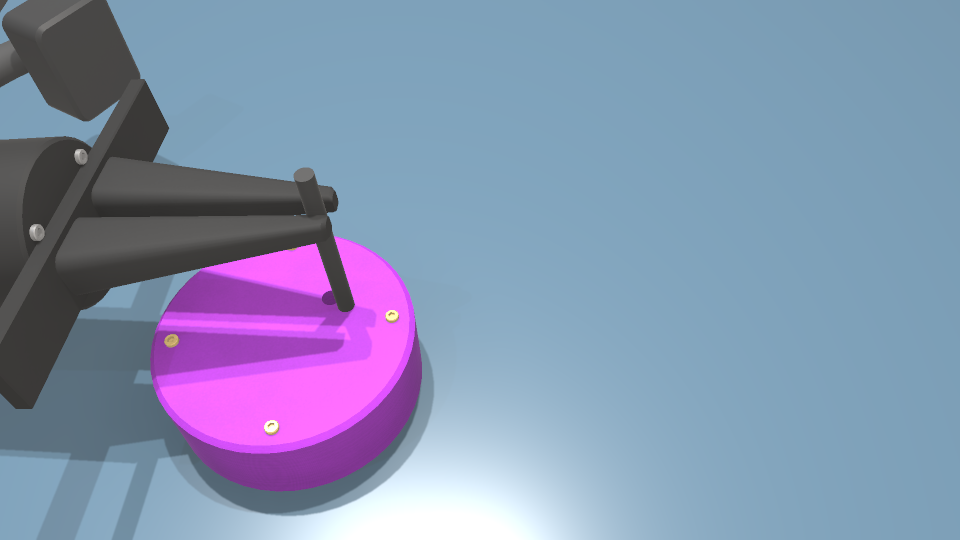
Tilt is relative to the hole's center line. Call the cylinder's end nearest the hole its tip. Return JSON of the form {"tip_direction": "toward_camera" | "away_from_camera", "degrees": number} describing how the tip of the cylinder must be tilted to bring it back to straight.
{"tip_direction": "away_from_camera", "degrees": 1.7}
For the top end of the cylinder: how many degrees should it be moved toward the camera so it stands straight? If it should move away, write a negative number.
+1.7°
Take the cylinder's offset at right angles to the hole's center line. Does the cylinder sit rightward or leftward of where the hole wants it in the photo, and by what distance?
Rightward, 4.5 mm
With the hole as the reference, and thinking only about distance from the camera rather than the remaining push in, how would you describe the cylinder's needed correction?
Further from the camera
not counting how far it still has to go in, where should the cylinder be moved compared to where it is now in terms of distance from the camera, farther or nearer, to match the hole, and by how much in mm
farther, 5.3 mm
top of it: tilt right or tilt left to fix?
right
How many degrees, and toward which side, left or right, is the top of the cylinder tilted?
1.7 degrees, left
